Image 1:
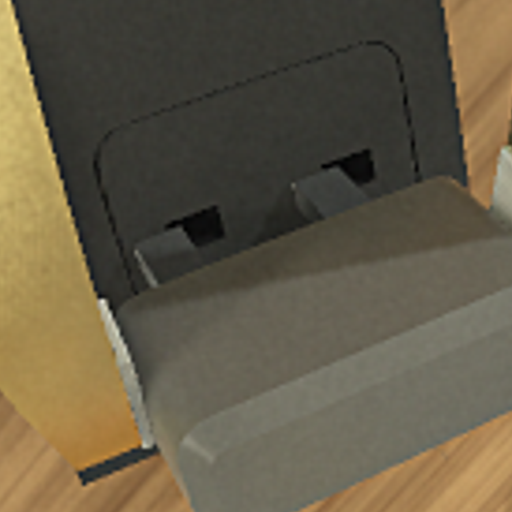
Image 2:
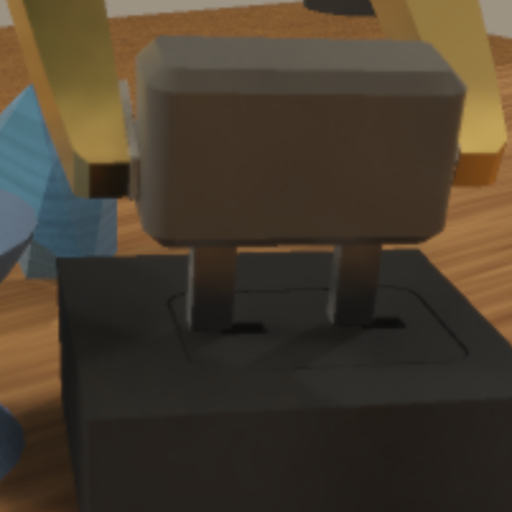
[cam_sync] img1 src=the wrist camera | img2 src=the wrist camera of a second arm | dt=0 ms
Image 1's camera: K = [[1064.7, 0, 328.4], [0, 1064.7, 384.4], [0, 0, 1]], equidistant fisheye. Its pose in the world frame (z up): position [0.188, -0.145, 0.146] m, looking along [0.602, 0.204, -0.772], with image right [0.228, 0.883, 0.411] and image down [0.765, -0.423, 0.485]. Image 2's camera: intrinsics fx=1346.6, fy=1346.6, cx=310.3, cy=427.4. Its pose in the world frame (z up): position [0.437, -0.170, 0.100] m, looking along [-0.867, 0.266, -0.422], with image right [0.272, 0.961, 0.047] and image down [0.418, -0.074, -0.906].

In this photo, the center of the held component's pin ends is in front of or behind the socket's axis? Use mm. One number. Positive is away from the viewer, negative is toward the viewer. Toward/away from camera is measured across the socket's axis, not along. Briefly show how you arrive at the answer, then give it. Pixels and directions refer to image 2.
Image 2: leading end at (280, 323), socket at (312, 325)
Image 1: leading end at (238, 214), socket at (274, 200)
Let g be the gap along the axis, d the offset away from image 2's camera, and s the offset to the right in image 2
s ≈ -5.1 mm
In image 2 it looks 0.1 mm out along the axis: 0.94 g + 0.35 d = 0.1
In image 1 it looks -2.1 mm out along the axis: 0.5 g - 0.63 d + 0.59 s = -2.1
Solving: g = 0.5 mm, d = -1.0 mm
Answer: -1.0

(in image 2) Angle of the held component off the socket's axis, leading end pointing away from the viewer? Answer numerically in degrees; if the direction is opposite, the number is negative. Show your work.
If it were straight, the held component would be seen about 69° from end-on
It's seen about 61° from end-on
Its back end leans 69 - 61 = 8° toward the viewer, so its leading end points away from the viewer
Answer: 8

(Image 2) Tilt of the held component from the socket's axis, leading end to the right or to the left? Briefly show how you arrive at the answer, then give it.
Leading end at (280, 323)
30 mm back along its center line: (296, 138)
If it were straight, that would be at (287, 128)
The difference has a component of 9.4 px to the right
At about 7.01 px/mm, that's 9.4 / 7.01 = 1.3 mm
Its back end leans asin(1.3 / 30) = 2° that way, so its leading end points to the left
Answer: left

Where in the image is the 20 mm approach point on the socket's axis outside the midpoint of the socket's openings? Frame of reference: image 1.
(338, 260)

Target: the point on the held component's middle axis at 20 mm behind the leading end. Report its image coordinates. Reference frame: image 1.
(305, 299)

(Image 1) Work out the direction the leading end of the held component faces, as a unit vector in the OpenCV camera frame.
[-0.44, -0.60, 0.67]

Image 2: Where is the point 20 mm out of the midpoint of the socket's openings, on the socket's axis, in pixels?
(319, 199)

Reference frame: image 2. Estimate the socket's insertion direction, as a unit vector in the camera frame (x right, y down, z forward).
[-0.05, 0.91, 0.42]

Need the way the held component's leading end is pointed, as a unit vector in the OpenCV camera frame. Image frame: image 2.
[-0.09, 0.83, 0.55]

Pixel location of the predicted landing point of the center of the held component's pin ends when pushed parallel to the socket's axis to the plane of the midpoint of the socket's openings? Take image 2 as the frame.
(279, 326)

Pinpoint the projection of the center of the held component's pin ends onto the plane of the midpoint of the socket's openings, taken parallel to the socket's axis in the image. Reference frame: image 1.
(237, 213)

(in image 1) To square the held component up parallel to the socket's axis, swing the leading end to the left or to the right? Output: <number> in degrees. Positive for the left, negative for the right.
-2

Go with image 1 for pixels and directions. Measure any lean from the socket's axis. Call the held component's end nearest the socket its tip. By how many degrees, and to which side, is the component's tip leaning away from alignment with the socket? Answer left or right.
2 degrees, left
